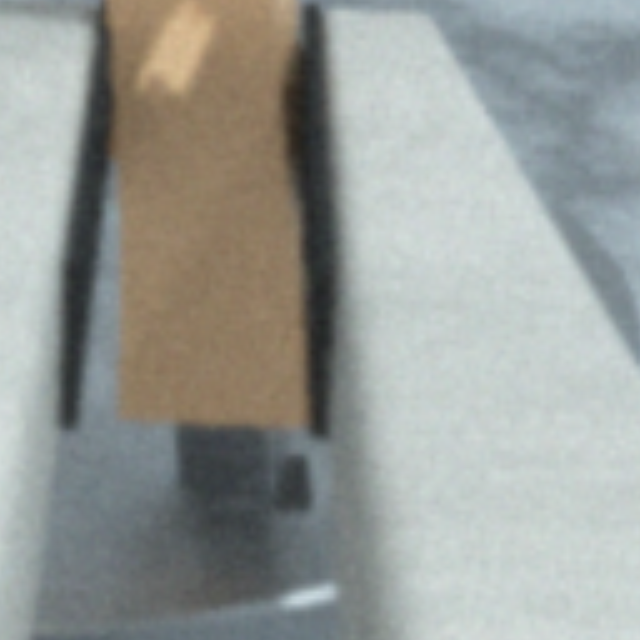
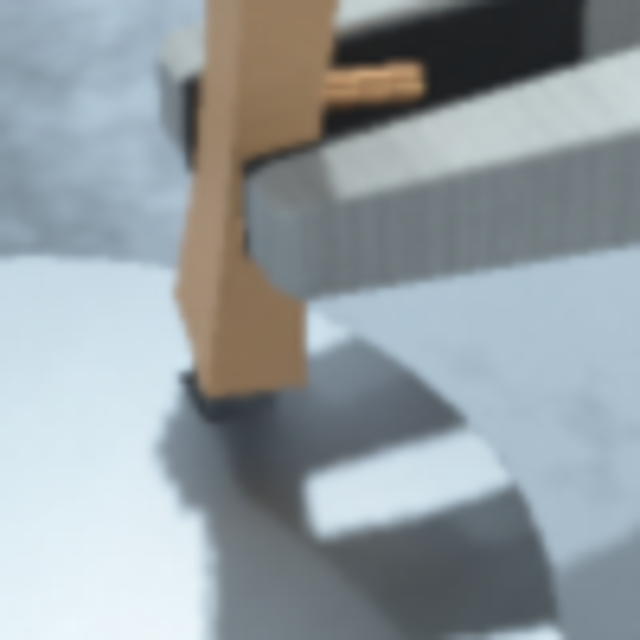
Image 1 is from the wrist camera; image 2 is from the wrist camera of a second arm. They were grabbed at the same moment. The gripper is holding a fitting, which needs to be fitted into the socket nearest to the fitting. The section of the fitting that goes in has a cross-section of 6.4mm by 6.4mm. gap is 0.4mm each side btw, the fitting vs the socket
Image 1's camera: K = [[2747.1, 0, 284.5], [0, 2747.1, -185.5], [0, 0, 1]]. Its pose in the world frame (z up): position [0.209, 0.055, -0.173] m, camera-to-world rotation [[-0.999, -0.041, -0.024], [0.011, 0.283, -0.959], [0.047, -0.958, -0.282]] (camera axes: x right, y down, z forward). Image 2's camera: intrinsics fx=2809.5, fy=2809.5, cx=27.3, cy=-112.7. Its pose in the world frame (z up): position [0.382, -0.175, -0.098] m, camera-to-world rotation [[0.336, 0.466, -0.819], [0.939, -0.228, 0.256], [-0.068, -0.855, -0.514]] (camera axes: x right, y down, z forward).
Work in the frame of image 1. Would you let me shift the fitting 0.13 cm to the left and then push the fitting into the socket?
Not yet. That move goes the wrong way. Swing the fitting's rear end 6° to the right and 3° away from the viewer, pivoting on its tip. Turn it 10° anticlockwise, as seen from its rear end. Shift the fitting 0.13 cm to the right. Then slide it straight in.
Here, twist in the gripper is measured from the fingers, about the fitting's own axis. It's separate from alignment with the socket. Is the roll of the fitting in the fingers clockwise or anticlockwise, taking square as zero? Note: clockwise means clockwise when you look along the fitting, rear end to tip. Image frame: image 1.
Clockwise
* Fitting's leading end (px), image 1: (235, 466)
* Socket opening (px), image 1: (255, 481)
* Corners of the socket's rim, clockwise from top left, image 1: (200, 450), (310, 454), (312, 512), (198, 508)
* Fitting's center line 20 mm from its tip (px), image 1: (216, 191)
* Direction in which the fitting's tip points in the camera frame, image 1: [0.05, 0.94, 0.34]
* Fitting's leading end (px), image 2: (234, 388)
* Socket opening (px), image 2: (227, 388)
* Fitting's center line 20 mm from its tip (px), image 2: (249, 218)
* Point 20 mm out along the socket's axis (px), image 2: (220, 208)
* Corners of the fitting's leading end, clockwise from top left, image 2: (190, 366), (260, 358), (278, 410), (207, 418)
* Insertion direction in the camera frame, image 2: [0.07, 0.85, 0.51]
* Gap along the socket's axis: 0.11 cm
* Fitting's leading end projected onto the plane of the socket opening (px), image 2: (234, 397)
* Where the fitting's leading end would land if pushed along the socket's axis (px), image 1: (234, 481)
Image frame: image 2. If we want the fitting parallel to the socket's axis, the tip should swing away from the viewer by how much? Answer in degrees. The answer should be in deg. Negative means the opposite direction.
-4
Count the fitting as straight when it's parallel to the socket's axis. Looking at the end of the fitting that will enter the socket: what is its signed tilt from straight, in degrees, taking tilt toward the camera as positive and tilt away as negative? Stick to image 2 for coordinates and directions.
-4°
